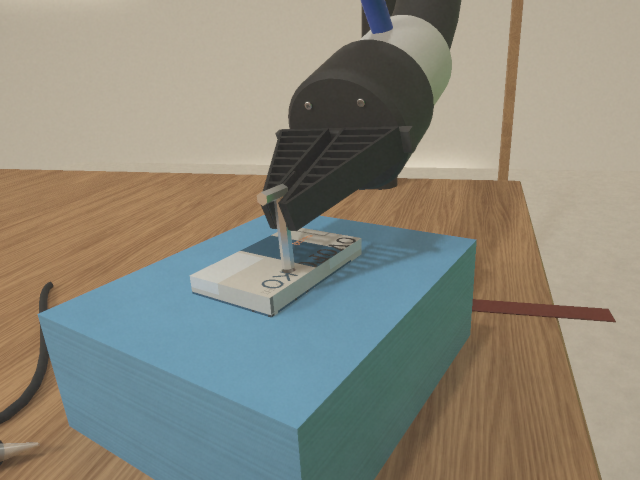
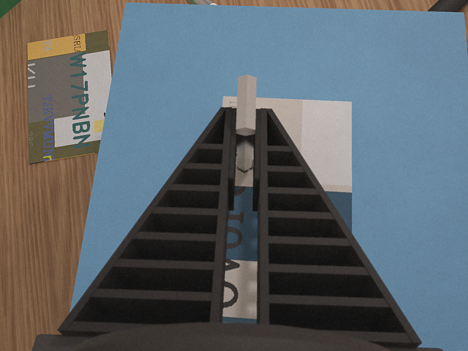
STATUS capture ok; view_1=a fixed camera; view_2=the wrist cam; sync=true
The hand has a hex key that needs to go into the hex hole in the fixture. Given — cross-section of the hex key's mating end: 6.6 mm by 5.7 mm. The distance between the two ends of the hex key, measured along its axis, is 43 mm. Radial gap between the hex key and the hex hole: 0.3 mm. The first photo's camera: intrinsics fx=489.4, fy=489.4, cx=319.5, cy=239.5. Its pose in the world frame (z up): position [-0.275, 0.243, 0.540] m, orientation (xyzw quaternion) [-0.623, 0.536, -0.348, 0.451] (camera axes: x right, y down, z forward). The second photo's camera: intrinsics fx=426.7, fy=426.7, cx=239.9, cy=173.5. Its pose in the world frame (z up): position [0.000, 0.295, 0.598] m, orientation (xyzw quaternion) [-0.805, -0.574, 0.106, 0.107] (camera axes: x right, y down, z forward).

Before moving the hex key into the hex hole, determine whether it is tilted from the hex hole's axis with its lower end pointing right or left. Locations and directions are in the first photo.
right

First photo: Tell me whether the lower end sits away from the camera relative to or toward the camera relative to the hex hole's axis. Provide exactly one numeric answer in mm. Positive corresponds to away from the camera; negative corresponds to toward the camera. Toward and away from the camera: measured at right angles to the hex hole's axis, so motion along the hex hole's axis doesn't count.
-0.1

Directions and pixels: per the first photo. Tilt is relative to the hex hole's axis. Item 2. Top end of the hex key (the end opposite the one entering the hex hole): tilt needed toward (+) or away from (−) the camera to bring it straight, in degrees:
1.8°
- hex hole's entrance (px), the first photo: (288, 270)
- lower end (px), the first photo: (288, 267)
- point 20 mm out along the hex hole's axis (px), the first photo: (285, 233)
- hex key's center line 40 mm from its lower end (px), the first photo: (279, 192)
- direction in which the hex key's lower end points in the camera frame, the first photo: [0.09, 0.94, 0.32]
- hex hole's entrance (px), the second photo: (244, 164)
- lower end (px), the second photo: (244, 163)
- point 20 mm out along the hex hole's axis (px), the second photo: (242, 146)
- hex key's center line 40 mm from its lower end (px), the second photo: (245, 121)
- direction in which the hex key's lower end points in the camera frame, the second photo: [0.00, 0.29, 0.96]
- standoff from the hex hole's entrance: 1.2 mm
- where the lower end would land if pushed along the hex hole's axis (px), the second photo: (244, 164)
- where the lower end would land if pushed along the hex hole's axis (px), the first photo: (288, 270)

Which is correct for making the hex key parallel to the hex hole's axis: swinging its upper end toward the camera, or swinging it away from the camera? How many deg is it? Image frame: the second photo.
away, 0.6°
